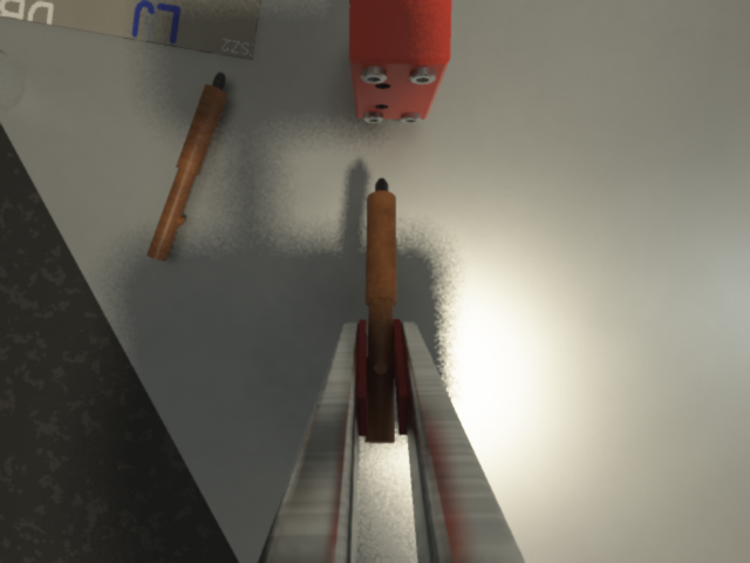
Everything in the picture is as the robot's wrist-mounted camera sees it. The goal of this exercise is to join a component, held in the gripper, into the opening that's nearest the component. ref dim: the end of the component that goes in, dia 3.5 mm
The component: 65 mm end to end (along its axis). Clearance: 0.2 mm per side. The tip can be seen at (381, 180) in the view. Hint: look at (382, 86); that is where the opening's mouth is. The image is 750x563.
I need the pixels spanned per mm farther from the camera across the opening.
1.4
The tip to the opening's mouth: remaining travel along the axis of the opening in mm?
23.1 mm
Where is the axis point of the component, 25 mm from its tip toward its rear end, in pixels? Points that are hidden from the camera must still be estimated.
(381, 267)
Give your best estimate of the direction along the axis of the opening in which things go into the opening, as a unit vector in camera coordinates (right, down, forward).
[0.01, -1.00, -0.06]
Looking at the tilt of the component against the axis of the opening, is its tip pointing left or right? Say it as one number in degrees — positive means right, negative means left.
-0.3
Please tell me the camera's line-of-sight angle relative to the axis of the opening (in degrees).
71.0
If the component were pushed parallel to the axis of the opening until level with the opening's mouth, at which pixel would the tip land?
(382, 89)
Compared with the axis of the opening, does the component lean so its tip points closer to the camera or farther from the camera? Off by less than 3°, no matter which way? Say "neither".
Farther
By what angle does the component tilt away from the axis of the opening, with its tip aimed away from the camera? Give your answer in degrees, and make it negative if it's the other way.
26.1
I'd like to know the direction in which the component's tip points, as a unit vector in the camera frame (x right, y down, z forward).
[0.01, -0.92, 0.38]
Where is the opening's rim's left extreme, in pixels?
(374, 86)
